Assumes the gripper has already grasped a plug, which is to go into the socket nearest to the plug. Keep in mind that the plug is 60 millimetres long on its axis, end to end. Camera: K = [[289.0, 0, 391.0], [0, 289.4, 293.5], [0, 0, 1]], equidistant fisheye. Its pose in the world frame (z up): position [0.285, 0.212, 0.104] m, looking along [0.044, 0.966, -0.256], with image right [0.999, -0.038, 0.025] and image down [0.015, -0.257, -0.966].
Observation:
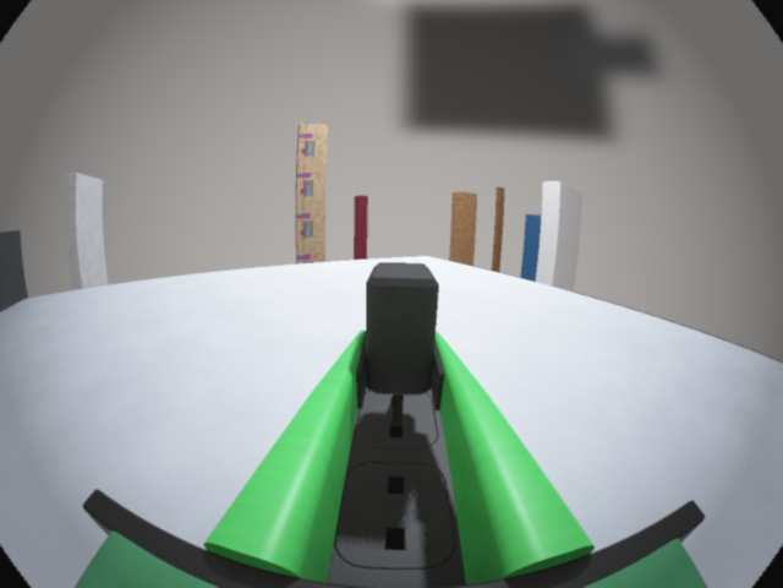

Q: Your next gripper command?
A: It's lined up and straight, so slide it straight in.
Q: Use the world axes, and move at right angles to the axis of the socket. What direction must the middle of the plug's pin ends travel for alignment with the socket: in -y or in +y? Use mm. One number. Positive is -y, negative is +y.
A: -0.2
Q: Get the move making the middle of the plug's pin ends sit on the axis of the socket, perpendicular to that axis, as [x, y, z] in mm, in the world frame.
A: [0.0, 0.2, 0.0]
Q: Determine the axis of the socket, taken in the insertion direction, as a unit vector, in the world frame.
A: [0.00, 0.00, -1.00]
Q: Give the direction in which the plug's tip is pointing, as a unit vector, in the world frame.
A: [0.00, 0.00, -1.00]
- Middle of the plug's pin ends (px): [397, 404]
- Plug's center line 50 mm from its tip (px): [401, 295]
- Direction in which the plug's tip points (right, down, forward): [-0.02, 0.97, 0.26]
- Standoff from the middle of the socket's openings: 6.1 mm
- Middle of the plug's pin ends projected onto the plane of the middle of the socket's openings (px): [396, 415]
